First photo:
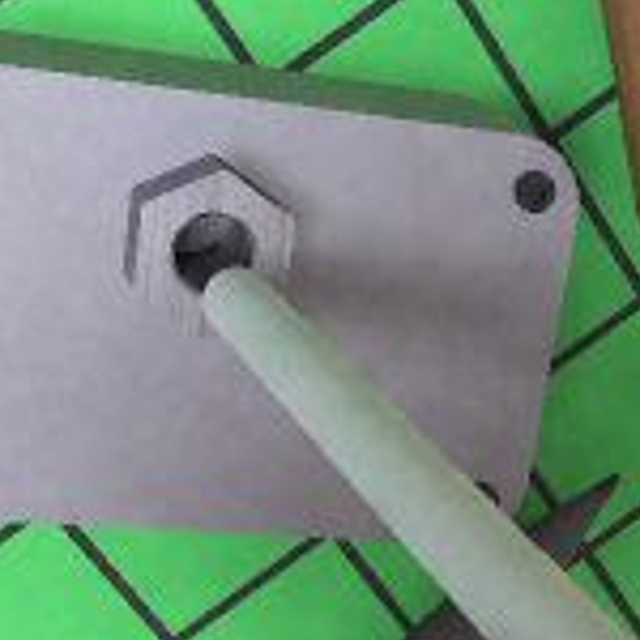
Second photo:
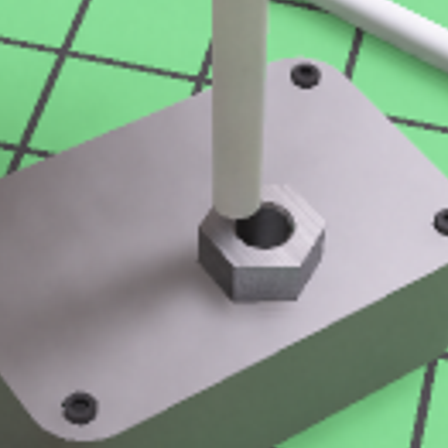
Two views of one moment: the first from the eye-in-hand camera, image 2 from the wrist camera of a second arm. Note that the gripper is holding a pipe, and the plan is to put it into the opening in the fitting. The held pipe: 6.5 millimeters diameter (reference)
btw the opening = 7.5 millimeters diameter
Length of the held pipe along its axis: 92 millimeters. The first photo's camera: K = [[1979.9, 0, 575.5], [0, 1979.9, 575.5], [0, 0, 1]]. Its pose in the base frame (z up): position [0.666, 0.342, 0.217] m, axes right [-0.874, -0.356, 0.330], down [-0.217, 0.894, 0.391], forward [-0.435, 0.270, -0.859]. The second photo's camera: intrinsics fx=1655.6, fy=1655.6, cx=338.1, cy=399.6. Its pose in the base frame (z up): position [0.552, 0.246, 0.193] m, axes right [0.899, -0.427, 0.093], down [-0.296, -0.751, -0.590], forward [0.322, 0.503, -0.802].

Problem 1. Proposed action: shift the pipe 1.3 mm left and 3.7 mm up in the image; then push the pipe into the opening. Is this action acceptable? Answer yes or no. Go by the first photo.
No. Swing the pipe's back end 3° left, pivoting on its tip. Then make that move, and push it straight in.
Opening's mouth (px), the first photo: (214, 255)
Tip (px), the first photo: (236, 300)
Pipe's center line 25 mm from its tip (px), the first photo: (306, 374)
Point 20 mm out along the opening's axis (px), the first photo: (254, 313)
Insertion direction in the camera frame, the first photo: [-0.33, -0.39, 0.86]
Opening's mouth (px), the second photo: (262, 224)
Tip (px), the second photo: (236, 199)
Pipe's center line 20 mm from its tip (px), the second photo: (238, 92)
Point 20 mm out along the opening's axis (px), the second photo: (272, 114)
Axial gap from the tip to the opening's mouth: 2.8 mm
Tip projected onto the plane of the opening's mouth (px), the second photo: (235, 214)
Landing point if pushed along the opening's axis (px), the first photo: (231, 292)
